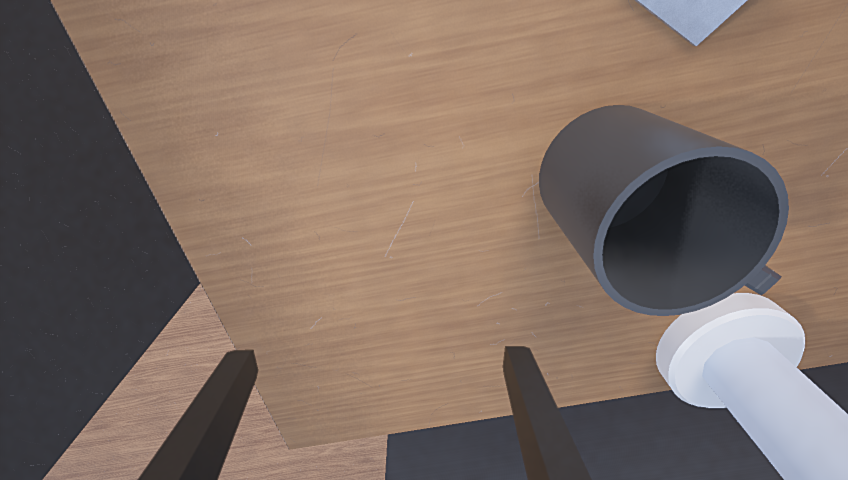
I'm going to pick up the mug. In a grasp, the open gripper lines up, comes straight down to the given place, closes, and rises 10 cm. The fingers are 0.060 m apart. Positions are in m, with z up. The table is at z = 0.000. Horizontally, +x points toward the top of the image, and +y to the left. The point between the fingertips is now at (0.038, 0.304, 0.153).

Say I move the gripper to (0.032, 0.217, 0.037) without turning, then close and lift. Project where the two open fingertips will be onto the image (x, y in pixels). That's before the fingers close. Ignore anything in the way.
(512, 198) and (632, 197)

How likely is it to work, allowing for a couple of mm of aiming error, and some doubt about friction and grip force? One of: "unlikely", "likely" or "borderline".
likely

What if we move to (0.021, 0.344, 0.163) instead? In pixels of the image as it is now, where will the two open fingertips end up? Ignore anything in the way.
(85, 448) and (340, 443)

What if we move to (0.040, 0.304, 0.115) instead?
(294, 270) and (481, 269)

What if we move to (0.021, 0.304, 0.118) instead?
(299, 326) and (479, 323)

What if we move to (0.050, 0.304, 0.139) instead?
(265, 286) and (497, 284)

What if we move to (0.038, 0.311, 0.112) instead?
(276, 270) and (459, 268)

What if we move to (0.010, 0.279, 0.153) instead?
(367, 435) and (585, 431)
